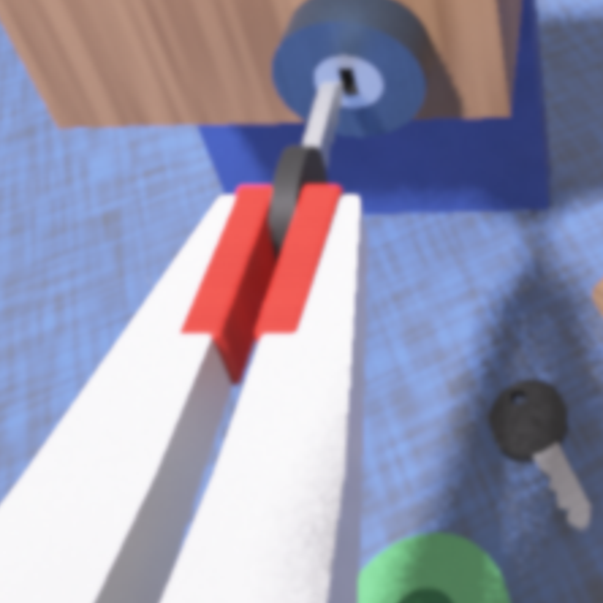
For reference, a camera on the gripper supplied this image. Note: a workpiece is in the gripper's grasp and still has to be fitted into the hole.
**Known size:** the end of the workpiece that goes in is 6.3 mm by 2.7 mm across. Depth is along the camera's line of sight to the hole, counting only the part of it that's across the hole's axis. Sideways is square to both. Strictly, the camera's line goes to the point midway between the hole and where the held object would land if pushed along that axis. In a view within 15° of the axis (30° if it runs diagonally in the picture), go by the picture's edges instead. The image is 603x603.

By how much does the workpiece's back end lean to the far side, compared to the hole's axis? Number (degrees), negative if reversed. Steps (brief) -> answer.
If it were straight, the workpiece would be seen about 44° from end-on
It's seen about 43° from end-on
Its back end leans 44 - 43 = 1° to the near side, so its tip points to the far side
Answer: -1
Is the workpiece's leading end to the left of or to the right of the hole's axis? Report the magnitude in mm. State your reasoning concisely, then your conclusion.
Tip at [334, 86], hole at [348, 82]
Gap along the axis ≈ 3.3 mm
Pushed straight in, it lands at [338, 74]
Its miss has a component of 12.2 px left
Scale that way ≈ 5.63 px/mm
Offset = 12.2 / 5.63 = 2.2 mm
Answer: Left, 2.2 mm
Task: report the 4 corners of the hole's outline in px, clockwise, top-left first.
[336, 68], [353, 68], [360, 95], [344, 95]
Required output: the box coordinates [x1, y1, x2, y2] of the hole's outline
[336, 68, 360, 95]
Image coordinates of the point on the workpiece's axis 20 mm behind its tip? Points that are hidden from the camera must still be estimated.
[311, 169]
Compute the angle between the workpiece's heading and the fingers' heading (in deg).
3 degrees
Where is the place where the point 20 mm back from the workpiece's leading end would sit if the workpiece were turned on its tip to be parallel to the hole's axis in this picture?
[305, 169]
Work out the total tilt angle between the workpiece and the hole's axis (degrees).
3 degrees
